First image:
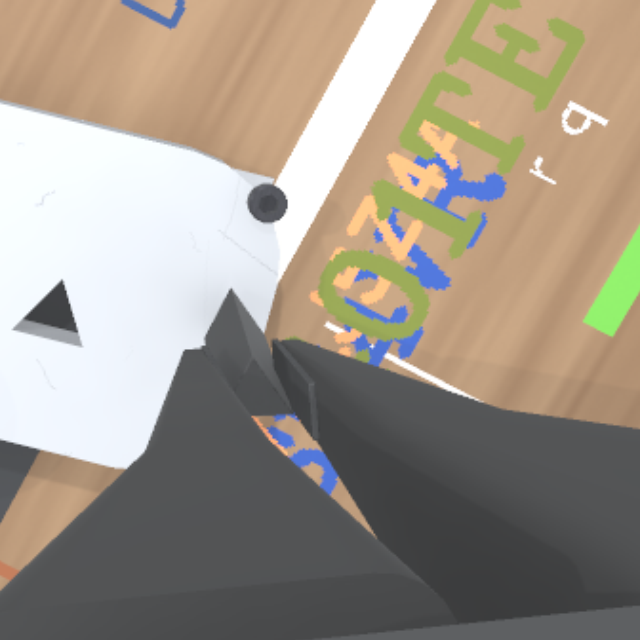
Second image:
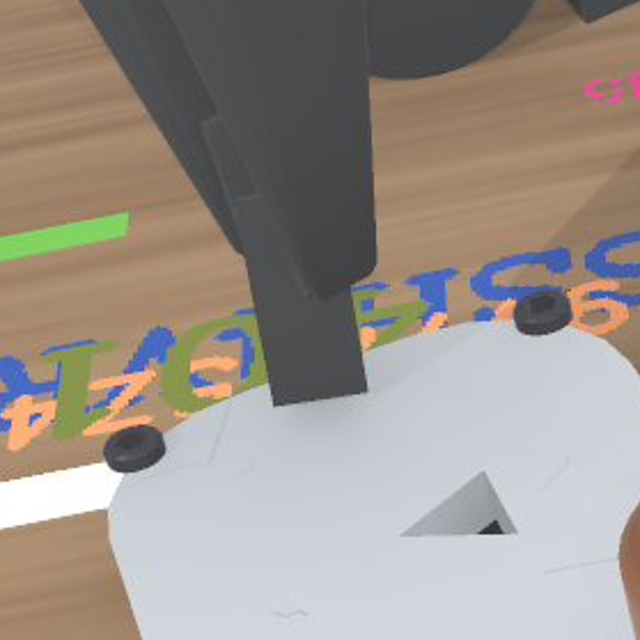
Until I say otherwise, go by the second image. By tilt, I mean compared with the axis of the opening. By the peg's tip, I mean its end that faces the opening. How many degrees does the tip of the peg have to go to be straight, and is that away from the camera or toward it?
3°, toward the camera
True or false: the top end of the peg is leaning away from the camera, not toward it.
False
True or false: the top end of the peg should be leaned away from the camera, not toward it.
True
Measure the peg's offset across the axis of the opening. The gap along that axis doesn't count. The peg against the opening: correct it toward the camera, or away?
toward the camera
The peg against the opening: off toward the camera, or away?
away
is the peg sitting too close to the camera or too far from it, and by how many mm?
too far from the camera, 29 mm
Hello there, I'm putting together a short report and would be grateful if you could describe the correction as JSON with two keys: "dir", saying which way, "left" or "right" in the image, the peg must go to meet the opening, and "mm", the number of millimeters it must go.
{"dir": "right", "mm": 11}
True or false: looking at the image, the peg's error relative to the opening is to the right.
False
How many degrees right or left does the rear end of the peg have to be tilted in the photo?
5° left.
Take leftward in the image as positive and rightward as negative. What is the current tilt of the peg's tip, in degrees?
5°
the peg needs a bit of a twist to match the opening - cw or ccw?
cw
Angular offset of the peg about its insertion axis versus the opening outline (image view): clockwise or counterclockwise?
counterclockwise
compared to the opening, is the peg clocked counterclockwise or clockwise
counterclockwise
